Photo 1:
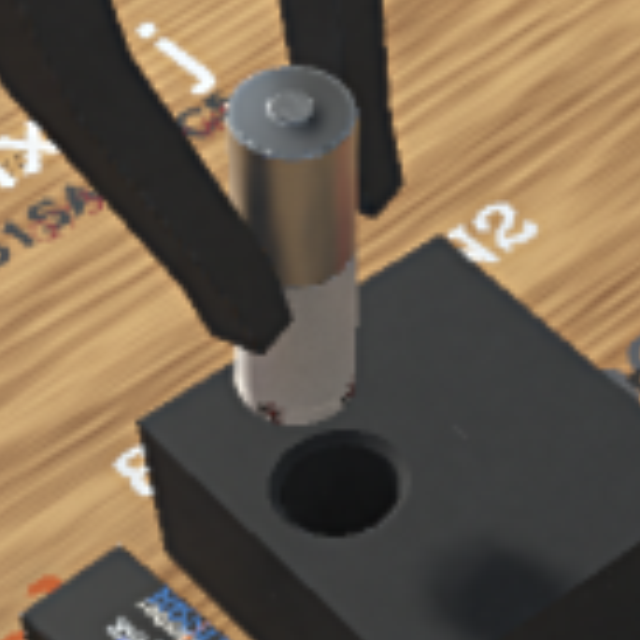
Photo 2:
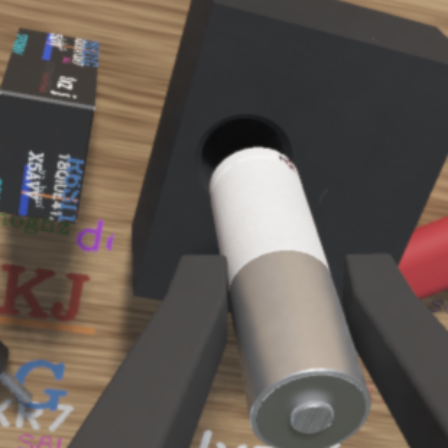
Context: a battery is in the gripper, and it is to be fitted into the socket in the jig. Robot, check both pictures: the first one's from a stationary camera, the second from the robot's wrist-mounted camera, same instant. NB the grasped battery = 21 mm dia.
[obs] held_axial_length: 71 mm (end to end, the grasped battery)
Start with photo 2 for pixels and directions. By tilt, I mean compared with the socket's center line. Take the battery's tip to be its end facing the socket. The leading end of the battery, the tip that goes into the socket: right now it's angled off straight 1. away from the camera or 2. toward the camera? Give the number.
2
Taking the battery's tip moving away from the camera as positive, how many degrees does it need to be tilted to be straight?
6°
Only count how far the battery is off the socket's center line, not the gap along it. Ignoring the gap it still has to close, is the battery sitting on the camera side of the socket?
Yes
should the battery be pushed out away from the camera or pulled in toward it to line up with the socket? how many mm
pushed out away from the camera, 5.7 mm
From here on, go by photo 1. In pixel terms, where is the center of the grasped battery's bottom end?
[296, 379]
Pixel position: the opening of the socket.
[339, 483]
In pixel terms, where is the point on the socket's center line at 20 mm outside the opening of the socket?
[328, 411]
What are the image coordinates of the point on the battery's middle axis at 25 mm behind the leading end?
[294, 289]
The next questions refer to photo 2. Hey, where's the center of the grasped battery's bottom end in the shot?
[254, 186]
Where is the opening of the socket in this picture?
[243, 160]
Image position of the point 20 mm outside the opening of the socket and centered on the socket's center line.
[253, 196]
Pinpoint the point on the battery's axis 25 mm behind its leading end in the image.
[270, 252]
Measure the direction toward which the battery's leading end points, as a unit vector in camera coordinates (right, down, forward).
[-0.12, -0.61, 0.78]
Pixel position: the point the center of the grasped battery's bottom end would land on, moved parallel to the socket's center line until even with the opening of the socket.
[241, 140]
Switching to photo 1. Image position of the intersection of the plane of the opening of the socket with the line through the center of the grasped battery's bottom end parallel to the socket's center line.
[311, 473]
